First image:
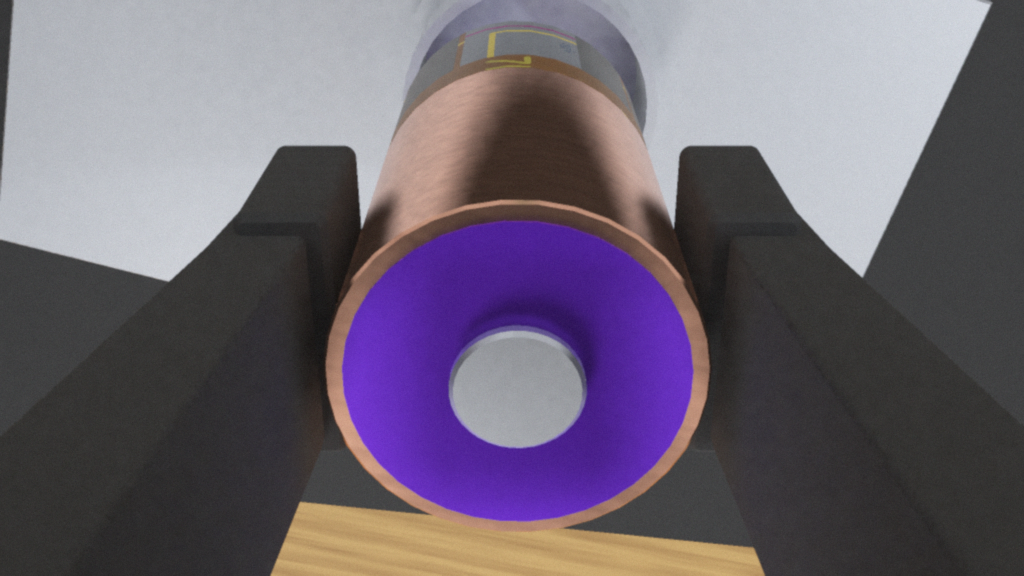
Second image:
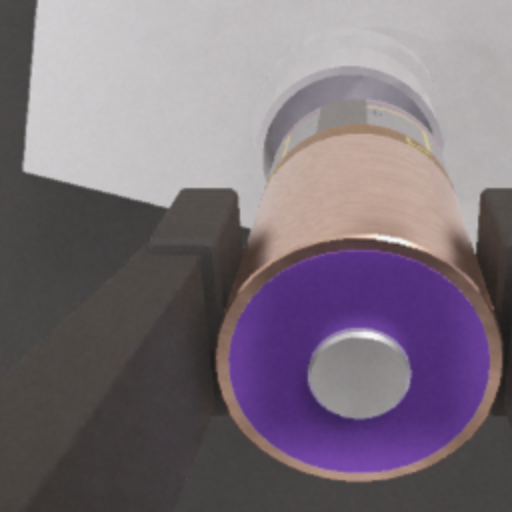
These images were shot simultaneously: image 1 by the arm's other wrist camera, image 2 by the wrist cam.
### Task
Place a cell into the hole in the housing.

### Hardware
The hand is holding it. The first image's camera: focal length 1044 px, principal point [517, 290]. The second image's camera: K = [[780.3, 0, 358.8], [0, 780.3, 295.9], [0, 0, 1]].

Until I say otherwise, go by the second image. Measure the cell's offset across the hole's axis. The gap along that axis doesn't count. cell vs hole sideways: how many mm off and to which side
1.3 mm, right
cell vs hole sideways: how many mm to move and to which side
1.3 mm, left
